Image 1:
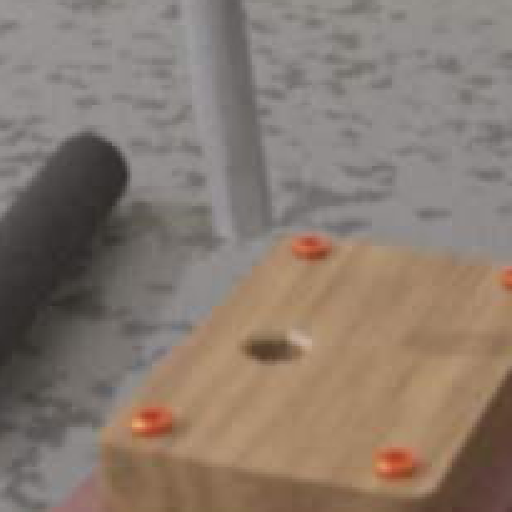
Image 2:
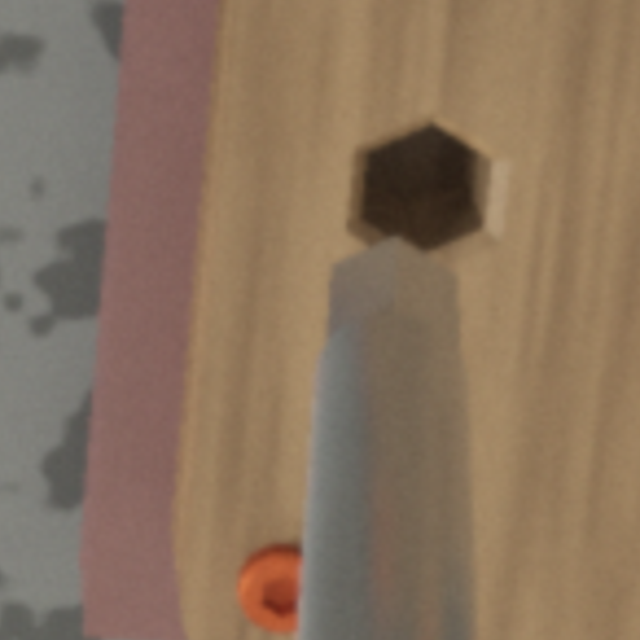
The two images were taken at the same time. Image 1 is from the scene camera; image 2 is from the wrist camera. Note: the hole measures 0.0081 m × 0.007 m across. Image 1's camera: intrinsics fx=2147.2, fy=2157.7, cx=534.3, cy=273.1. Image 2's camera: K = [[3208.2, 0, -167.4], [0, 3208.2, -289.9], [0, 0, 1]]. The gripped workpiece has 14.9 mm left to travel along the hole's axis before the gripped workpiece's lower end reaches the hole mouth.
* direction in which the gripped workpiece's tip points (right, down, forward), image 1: [0.09, 0.92, 0.39]
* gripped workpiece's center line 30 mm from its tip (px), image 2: [388, 586]
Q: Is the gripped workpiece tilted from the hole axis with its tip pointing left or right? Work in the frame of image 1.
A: right
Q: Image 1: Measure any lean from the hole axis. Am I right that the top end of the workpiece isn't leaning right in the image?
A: Yes
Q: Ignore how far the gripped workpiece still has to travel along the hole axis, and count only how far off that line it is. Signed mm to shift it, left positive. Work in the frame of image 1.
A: -4 mm
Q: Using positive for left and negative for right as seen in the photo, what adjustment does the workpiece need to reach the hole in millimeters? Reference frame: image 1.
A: -4 mm
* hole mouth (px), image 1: [276, 346]
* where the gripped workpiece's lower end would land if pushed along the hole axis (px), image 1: [247, 341]
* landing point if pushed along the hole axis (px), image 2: [358, 188]
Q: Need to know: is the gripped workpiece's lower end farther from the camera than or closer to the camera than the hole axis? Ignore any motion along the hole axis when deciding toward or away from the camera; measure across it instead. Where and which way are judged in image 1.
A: farther
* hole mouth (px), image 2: [428, 195]
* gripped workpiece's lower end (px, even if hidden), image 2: [392, 299]
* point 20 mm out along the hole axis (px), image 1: [274, 199]
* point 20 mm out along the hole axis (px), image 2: [483, 350]
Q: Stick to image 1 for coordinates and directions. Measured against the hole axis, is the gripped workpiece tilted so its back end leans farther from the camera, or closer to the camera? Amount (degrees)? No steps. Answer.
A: farther, 3 degrees
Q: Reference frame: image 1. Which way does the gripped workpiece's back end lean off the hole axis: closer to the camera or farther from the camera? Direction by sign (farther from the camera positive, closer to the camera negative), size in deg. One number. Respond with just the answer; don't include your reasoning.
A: 3
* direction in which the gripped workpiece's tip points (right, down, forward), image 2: [0.17, -0.23, 0.96]
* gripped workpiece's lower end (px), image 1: [245, 232]
